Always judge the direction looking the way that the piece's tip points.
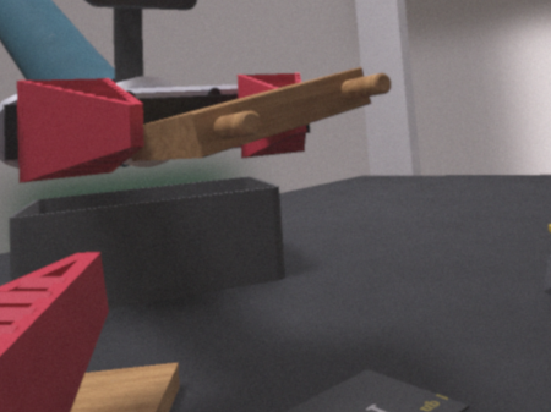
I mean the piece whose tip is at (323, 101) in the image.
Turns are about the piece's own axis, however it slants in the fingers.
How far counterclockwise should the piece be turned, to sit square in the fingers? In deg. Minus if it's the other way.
11

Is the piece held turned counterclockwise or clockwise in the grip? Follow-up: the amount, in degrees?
11 deg clockwise
